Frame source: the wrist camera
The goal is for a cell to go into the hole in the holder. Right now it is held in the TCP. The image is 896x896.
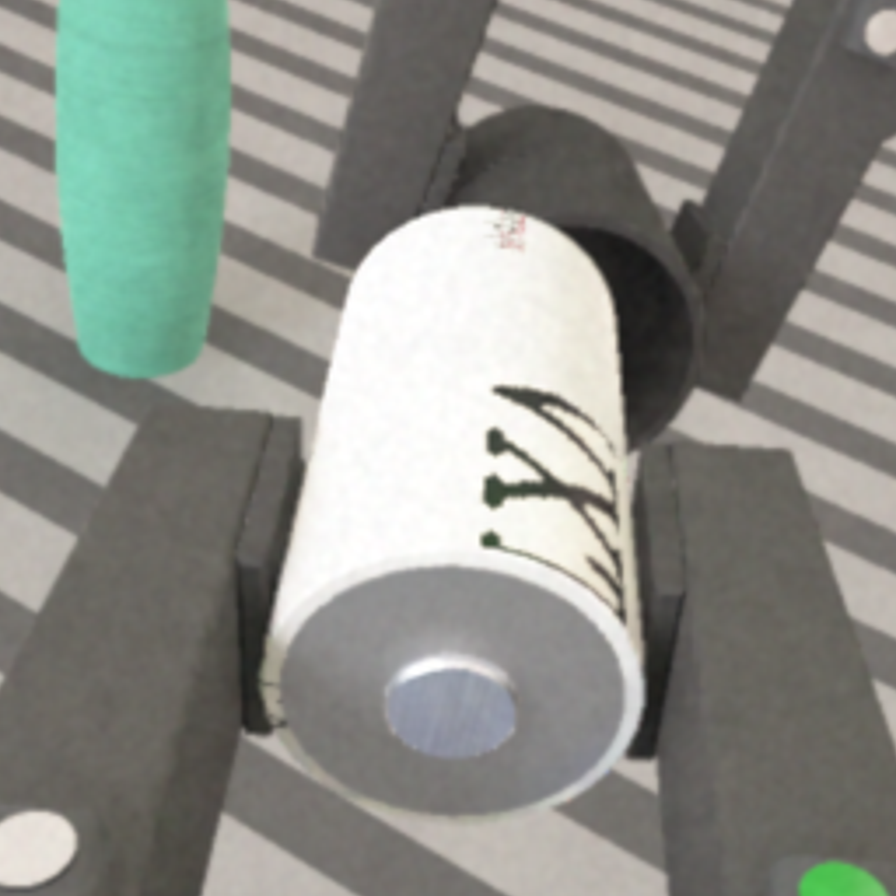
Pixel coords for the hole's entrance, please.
(565, 348)
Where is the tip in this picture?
(479, 329)
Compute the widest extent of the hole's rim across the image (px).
257 px
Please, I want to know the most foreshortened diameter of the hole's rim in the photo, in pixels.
233 px
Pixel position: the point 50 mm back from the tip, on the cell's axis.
(452, 699)
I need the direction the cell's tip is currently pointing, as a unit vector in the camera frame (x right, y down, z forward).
[0.02, -0.57, 0.82]
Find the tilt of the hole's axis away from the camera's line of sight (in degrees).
24°
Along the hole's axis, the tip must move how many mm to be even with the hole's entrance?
7.9 mm
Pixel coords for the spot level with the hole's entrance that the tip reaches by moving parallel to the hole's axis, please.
(476, 299)
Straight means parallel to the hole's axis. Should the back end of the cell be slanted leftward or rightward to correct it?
It should be slanted rightward.
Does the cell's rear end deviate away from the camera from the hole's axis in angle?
Yes
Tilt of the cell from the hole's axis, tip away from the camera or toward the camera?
Toward
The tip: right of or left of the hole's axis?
Left
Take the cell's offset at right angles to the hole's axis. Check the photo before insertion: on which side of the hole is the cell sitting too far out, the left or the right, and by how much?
The left, 8.1 mm
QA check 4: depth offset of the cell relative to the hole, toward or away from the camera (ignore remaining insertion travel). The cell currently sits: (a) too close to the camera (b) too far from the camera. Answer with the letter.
a
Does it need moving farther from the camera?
Yes.
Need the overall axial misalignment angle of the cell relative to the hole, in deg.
9°
